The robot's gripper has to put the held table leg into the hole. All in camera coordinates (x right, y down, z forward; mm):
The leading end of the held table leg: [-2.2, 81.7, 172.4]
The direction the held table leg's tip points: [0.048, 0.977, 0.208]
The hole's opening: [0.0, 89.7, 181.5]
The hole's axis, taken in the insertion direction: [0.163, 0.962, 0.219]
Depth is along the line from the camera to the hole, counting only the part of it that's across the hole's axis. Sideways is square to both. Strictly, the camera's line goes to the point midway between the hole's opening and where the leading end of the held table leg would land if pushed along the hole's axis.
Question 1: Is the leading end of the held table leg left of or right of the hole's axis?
Left
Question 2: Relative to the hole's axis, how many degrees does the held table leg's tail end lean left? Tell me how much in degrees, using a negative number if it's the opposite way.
-7
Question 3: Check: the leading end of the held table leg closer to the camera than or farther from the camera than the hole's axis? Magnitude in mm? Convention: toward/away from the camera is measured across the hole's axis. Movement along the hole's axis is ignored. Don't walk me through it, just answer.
Closer, 6.9 mm
